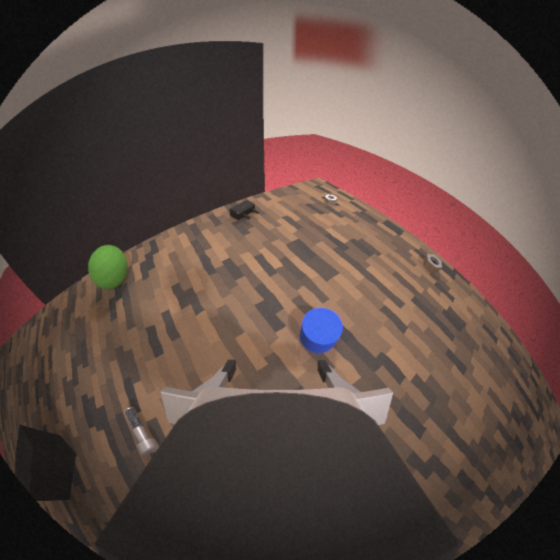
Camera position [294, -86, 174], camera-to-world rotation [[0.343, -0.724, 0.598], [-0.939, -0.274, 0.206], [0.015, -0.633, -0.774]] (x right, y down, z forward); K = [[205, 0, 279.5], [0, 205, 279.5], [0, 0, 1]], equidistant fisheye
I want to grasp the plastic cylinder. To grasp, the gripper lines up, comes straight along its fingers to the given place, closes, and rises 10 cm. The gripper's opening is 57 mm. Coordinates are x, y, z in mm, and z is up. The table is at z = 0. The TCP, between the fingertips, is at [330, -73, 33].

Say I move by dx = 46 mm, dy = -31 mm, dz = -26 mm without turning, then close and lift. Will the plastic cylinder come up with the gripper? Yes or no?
Yes
